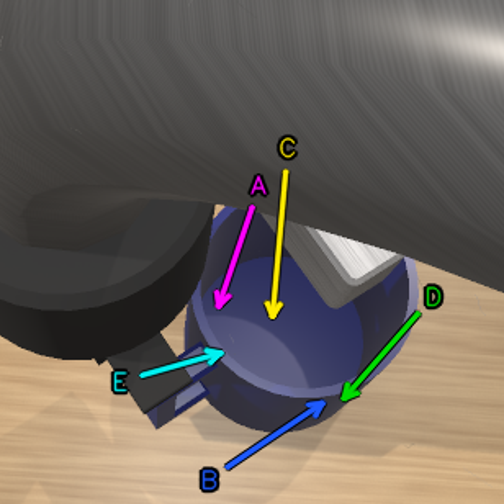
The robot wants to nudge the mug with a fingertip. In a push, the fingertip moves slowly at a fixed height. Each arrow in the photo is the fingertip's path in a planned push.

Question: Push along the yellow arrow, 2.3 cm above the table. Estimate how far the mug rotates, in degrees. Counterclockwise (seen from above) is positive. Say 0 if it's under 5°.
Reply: 0
